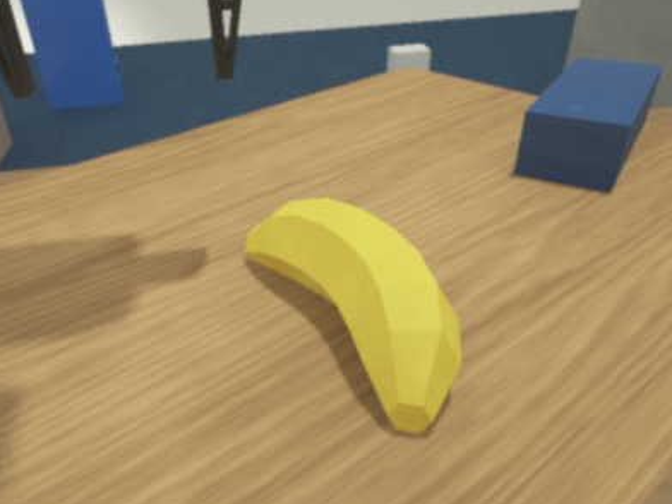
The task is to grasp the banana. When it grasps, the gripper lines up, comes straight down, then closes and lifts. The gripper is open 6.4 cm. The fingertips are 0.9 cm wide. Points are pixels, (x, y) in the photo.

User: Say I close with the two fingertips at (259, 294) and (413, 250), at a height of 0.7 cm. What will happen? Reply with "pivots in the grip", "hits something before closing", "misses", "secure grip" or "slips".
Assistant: secure grip
